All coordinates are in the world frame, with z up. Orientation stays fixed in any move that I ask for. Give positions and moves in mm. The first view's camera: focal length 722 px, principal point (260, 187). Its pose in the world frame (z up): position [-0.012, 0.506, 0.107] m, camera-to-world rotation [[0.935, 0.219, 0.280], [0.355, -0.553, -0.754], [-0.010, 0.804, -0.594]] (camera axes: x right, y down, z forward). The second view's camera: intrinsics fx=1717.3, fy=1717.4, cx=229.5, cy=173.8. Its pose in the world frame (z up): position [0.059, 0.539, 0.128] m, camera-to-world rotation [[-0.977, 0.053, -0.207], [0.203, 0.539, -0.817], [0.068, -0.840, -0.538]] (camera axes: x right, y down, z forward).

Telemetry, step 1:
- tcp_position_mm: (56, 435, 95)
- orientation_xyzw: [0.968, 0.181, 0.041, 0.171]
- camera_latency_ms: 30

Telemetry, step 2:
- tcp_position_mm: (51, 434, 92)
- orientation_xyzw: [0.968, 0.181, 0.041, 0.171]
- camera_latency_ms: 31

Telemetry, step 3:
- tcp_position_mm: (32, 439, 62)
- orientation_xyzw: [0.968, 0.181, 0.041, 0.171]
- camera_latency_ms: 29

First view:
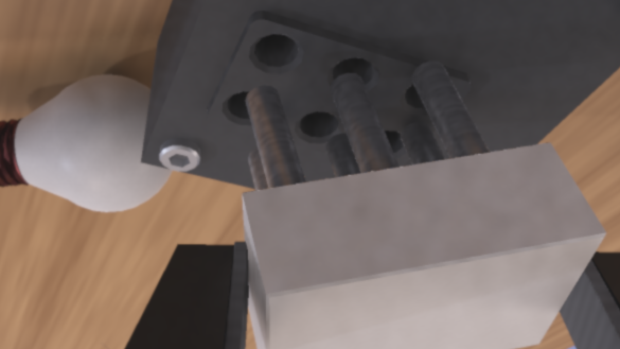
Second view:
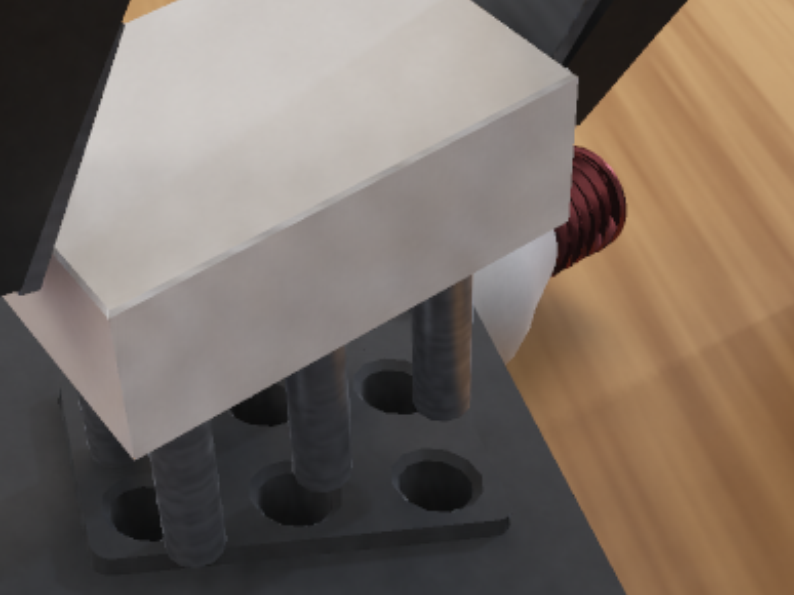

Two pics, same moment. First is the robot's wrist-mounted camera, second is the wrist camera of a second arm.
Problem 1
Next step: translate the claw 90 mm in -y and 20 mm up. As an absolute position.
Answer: (32, 349, 82)

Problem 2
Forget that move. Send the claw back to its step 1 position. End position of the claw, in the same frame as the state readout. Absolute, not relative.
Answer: (56, 435, 95)
